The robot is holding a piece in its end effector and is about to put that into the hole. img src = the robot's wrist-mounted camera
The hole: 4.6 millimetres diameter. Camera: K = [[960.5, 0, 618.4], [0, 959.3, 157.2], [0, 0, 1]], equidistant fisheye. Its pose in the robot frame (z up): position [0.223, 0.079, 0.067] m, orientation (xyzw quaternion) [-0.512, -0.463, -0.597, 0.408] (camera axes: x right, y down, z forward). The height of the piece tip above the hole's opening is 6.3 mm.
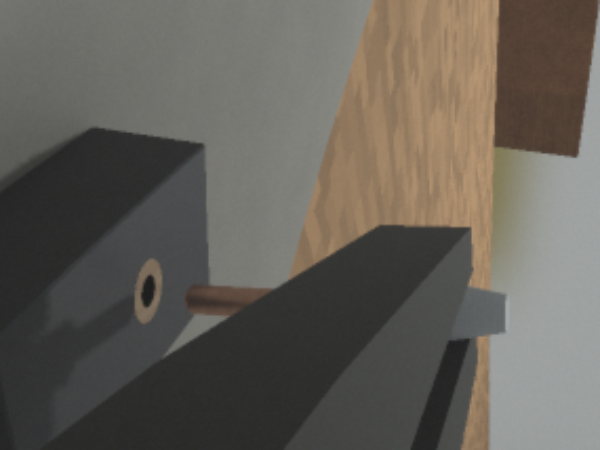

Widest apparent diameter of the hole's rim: 33 px
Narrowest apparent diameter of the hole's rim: 13 px
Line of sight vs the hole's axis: 66.1°
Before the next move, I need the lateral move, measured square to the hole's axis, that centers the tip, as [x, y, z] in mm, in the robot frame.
[0.0, -0.1, 0.0]
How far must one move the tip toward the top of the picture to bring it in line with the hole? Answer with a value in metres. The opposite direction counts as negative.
0.0000
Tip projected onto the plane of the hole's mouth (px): (148, 291)
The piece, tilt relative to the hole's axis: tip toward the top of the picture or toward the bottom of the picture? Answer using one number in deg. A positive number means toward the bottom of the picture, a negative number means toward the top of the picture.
6.2
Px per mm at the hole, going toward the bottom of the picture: 7.3
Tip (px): (189, 298)
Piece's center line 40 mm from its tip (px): (480, 312)
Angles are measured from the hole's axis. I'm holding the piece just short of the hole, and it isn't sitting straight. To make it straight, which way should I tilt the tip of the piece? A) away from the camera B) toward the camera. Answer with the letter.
B
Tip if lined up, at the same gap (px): (189, 299)
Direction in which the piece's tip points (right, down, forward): [-1.00, -0.01, 0.01]
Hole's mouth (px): (148, 291)
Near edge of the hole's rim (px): (141, 289)
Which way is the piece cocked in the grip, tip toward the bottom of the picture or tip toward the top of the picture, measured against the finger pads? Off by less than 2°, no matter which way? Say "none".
none
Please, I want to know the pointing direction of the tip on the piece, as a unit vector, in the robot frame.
[0.13, 0.03, -0.99]
